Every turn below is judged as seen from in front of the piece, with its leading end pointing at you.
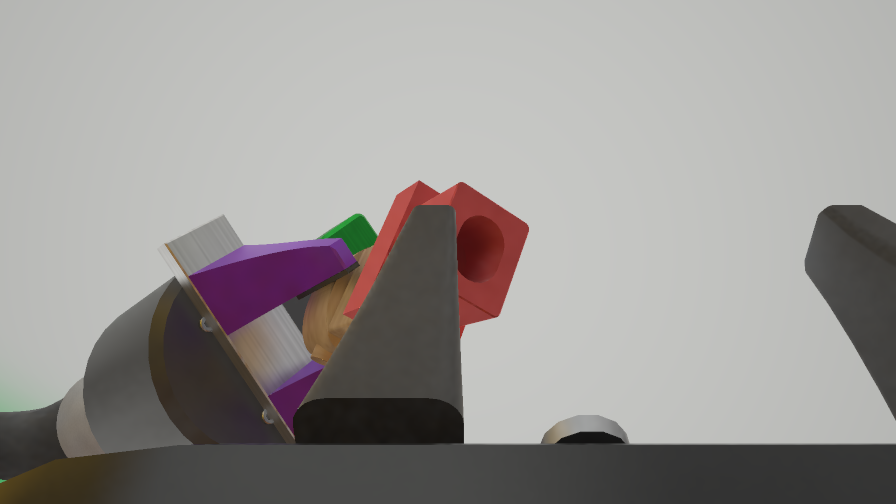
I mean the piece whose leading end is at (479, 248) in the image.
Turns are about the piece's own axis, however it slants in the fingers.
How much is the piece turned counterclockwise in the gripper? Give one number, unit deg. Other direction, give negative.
30
